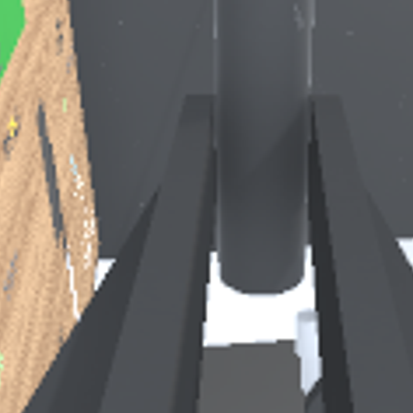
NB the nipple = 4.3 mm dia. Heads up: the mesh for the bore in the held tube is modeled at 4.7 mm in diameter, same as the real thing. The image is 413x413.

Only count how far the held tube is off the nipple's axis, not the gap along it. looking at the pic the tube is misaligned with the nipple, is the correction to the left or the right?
to the right
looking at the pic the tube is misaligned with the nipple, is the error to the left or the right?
to the left
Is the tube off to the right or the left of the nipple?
It's off to the left.
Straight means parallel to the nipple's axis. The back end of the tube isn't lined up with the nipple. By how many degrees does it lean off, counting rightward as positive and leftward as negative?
+8°
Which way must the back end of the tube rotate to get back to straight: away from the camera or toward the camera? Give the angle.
Away from the camera, 2°
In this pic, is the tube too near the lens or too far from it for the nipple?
Too near
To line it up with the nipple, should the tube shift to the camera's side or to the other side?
the other side
